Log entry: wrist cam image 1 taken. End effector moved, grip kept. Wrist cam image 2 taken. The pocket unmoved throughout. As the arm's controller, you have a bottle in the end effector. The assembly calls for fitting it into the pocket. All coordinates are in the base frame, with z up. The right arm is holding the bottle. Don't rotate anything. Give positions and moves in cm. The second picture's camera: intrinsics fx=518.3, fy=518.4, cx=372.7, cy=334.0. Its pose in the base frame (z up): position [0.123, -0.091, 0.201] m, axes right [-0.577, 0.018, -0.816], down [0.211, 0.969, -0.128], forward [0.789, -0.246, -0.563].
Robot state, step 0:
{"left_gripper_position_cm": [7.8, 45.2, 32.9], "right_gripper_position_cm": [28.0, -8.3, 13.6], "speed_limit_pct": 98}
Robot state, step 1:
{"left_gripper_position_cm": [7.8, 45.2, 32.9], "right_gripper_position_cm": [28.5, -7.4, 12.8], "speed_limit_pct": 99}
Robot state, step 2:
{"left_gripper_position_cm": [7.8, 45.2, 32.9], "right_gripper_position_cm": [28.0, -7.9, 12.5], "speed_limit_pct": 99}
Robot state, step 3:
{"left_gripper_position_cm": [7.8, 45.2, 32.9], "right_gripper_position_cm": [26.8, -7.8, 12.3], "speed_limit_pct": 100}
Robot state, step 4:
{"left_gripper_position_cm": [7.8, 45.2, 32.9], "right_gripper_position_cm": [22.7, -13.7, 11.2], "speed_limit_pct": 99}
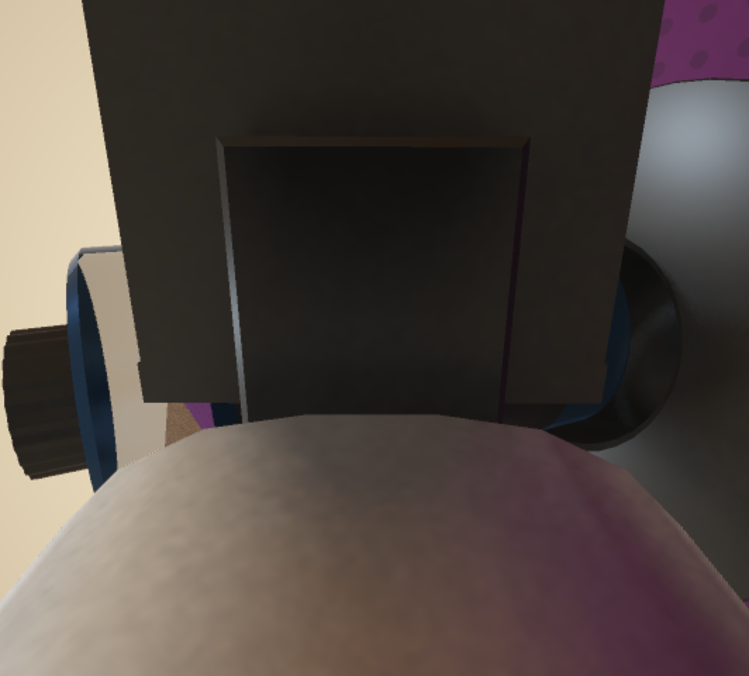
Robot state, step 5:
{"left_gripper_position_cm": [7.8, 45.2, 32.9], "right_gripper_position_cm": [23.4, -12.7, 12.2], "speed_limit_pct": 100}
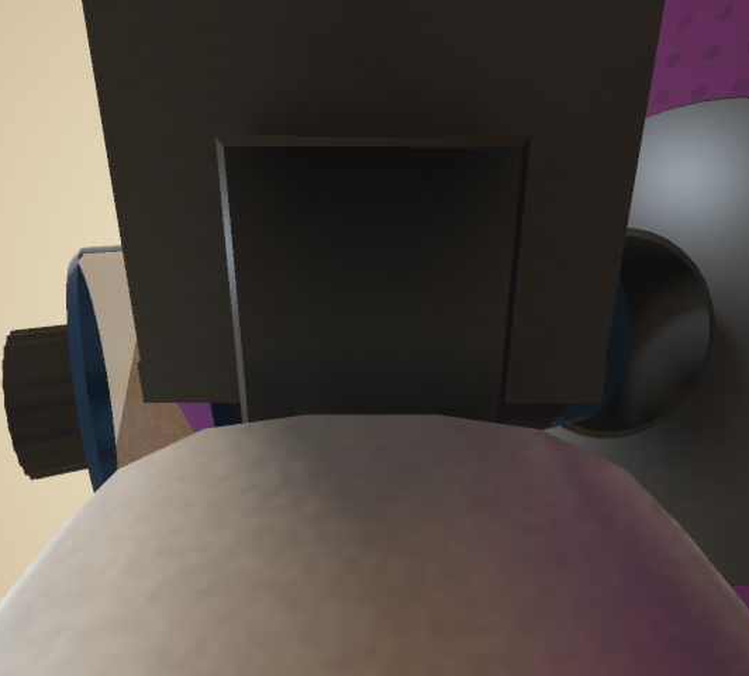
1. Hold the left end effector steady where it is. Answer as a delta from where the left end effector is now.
[0.0, 0.0, 0.0]
